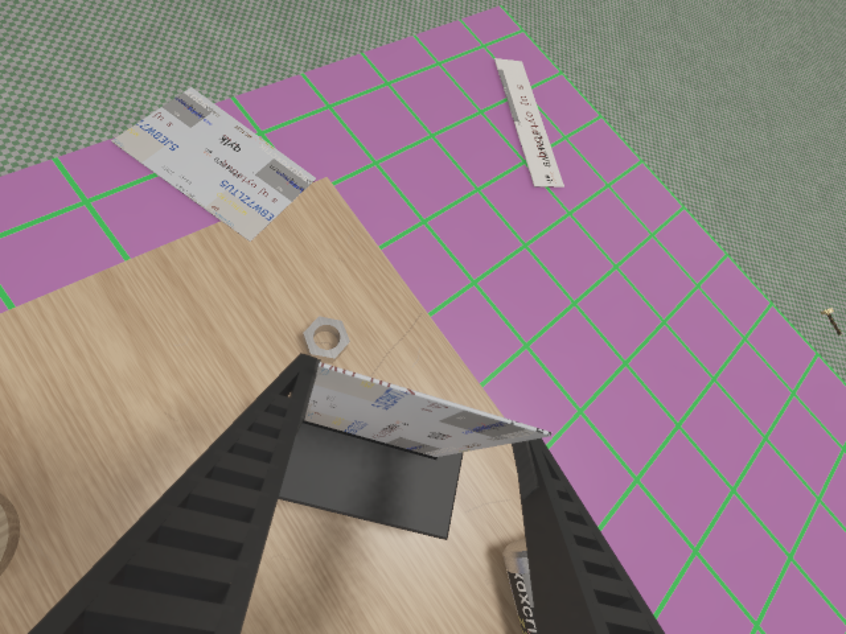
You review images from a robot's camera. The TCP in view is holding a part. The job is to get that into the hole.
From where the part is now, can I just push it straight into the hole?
Yes. It's lined up and straight, so slide it straight in.
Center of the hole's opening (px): (371, 438)
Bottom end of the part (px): (372, 438)
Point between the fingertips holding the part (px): (423, 402)
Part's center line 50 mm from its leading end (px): (402, 421)
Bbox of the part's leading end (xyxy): [307, 419, 433, 456]
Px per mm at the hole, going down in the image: 2.6
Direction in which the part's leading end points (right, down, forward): [-0.28, 0.34, 0.90]

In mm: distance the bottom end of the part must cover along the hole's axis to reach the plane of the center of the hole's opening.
Can't tell exactly from nearly end-on: roughly 0 to 13 mm. A side view would help.
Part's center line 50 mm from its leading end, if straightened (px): (402, 421)
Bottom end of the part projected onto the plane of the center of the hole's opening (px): (371, 438)
